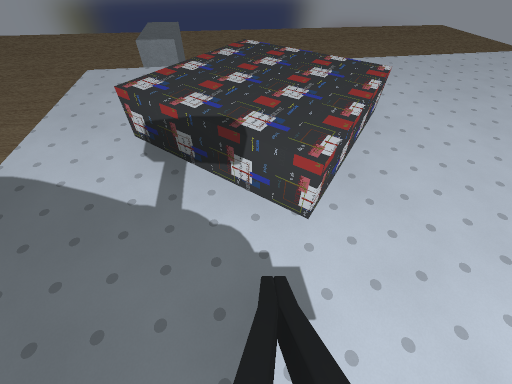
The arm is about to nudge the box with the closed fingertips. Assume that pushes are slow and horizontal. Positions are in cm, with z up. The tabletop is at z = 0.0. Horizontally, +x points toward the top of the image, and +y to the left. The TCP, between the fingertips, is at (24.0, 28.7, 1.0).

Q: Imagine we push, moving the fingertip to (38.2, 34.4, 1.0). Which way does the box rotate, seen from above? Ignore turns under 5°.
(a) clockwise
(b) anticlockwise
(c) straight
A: a
